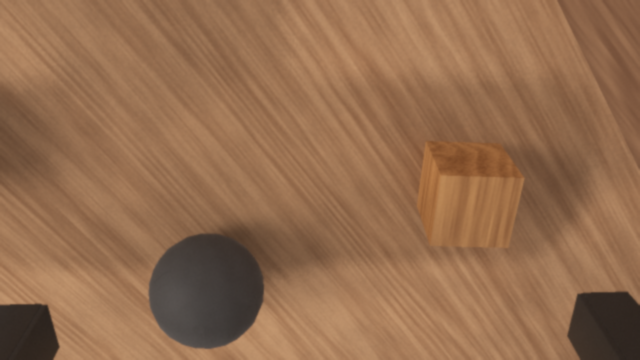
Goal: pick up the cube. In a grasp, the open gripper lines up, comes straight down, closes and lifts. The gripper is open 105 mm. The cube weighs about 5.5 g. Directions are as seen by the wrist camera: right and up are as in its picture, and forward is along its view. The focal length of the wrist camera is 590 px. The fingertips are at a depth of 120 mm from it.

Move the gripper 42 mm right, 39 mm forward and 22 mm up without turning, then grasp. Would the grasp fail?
No.
